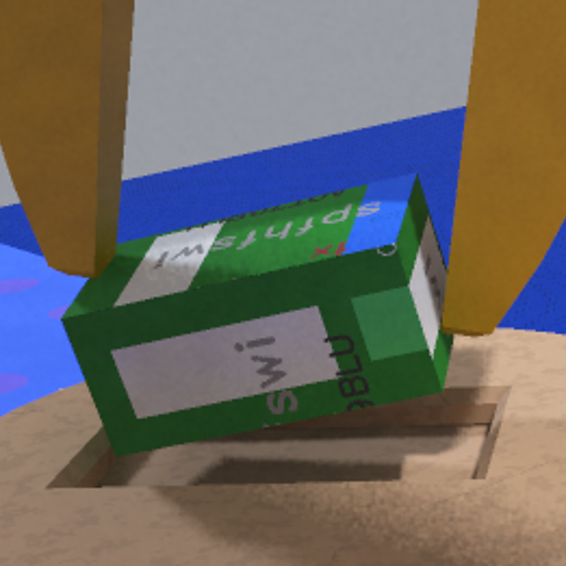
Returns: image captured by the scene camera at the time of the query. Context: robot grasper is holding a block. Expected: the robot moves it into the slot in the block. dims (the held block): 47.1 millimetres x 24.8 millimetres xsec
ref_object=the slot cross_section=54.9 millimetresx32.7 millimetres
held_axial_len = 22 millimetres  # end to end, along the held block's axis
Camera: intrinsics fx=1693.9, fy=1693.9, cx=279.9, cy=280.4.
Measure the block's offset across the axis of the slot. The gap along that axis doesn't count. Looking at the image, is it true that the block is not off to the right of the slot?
No
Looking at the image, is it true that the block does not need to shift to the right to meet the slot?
Yes
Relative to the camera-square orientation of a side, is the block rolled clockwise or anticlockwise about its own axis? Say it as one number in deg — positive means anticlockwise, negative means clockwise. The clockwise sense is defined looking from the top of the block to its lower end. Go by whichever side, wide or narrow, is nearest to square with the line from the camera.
-19
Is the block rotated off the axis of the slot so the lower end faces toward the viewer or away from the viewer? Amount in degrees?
away, 7°
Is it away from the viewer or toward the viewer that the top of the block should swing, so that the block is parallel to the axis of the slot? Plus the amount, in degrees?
away, 7°
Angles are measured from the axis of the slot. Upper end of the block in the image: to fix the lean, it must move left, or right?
right
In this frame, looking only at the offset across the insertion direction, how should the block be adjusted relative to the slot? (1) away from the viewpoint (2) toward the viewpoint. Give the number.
2
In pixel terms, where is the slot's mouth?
[288, 434]
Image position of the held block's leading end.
[291, 382]
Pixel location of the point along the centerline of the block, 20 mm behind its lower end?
[246, 256]
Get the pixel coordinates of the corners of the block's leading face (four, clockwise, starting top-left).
[160, 373], [459, 310], [442, 392], [116, 457]
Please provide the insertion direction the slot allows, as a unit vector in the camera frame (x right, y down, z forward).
[0.11, 0.96, 0.24]
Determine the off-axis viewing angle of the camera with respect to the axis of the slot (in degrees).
71°
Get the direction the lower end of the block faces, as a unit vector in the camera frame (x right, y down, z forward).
[0.31, 0.88, 0.35]
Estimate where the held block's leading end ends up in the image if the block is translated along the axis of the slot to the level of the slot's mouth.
[295, 424]
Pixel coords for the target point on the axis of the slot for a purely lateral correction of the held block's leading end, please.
[283, 392]
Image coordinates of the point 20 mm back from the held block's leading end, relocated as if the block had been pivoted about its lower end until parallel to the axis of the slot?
[275, 244]
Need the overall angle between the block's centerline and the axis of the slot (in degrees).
14°
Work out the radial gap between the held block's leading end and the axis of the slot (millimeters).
4.4 mm
